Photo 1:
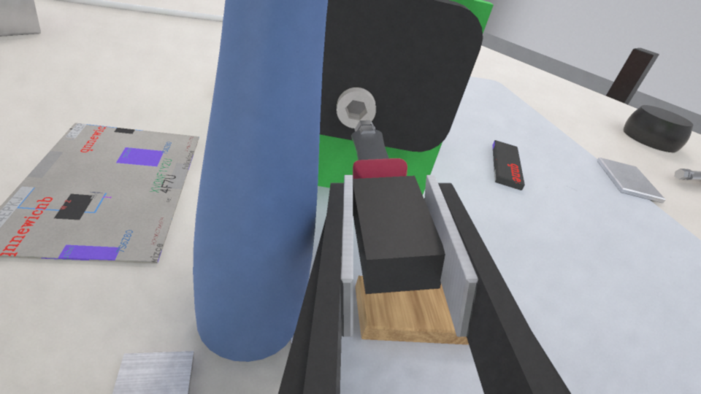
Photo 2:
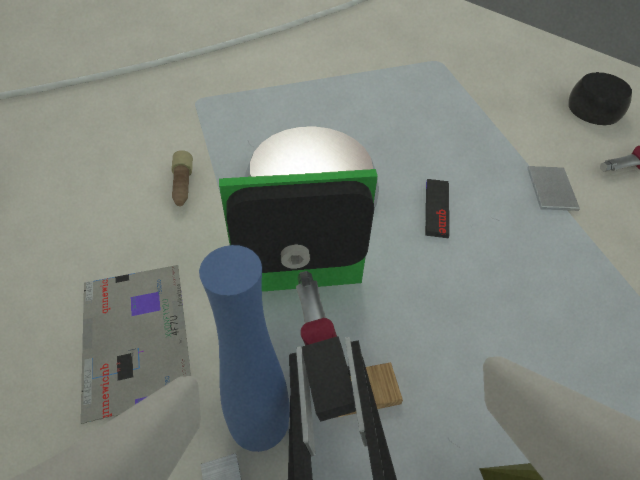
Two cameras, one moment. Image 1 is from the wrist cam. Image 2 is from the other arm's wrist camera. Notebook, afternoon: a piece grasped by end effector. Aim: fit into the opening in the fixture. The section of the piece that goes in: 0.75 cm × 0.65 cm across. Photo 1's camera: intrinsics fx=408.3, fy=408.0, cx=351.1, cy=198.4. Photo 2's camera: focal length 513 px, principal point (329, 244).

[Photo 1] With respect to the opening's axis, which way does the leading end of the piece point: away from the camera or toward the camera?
toward

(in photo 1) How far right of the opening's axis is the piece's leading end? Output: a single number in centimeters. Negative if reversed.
0.29

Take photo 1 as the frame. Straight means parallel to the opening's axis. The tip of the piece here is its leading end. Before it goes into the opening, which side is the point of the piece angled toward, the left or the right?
It's angled toward the left.

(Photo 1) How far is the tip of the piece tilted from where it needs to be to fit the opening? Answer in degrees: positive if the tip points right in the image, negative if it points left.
-6°

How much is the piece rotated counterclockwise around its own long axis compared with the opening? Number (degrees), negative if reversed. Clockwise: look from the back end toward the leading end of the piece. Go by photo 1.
12

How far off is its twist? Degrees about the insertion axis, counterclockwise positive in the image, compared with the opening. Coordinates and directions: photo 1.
+12

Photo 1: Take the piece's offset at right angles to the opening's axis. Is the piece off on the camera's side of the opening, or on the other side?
the other side

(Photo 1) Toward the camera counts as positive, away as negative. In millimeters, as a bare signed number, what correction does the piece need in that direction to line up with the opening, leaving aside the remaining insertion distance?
3.6
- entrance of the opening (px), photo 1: (356, 110)
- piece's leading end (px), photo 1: (364, 128)
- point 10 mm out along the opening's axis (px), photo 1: (356, 121)
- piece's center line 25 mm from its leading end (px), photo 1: (374, 163)
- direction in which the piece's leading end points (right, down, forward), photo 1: [-0.10, -0.59, 0.80]
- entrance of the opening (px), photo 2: (295, 259)
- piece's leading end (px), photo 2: (304, 275)
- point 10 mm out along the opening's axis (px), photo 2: (297, 275)
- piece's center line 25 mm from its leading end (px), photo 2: (314, 317)
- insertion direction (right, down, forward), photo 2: [-0.13, -0.77, 0.62]
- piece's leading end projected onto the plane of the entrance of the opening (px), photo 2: (302, 262)
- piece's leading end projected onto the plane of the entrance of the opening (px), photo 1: (364, 118)

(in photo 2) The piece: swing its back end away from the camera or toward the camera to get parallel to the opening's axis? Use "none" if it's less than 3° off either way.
none
